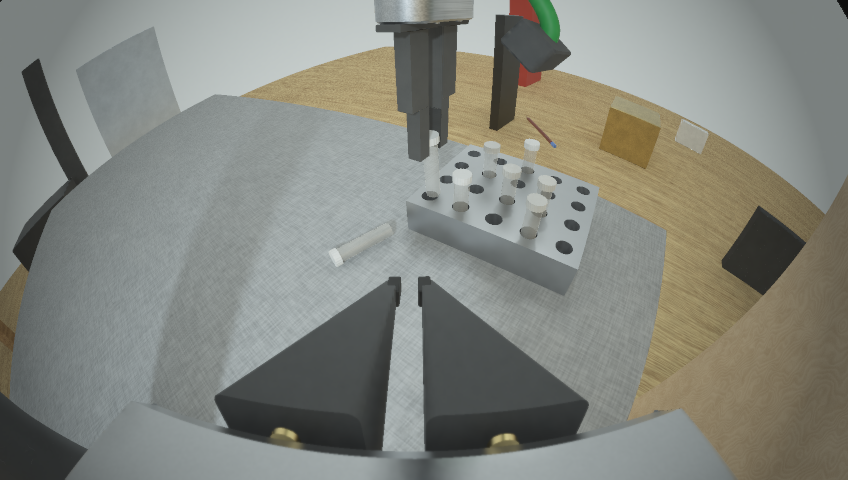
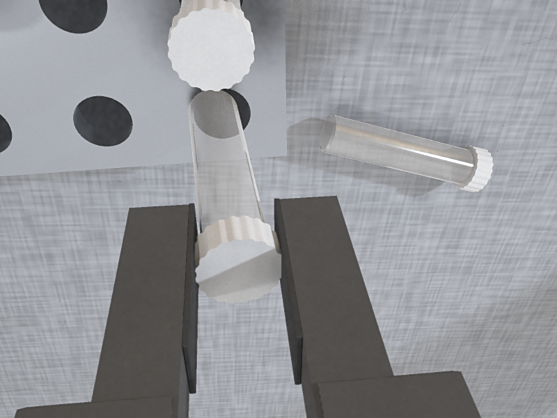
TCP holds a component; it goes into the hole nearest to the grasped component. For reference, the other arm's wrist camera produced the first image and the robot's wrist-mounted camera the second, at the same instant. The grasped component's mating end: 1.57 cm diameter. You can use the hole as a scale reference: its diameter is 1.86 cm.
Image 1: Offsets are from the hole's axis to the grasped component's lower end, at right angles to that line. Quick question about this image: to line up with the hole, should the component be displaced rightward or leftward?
It should be displaced leftward.

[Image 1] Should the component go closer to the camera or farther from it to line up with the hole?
Closer

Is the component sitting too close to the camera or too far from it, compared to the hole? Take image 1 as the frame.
Too far

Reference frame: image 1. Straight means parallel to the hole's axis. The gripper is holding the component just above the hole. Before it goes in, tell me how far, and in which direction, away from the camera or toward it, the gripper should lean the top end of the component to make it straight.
3 degrees, away from the camera

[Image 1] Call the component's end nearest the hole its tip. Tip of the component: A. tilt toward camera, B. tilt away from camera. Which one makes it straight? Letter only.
A

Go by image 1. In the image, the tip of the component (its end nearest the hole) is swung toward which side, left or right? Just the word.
right
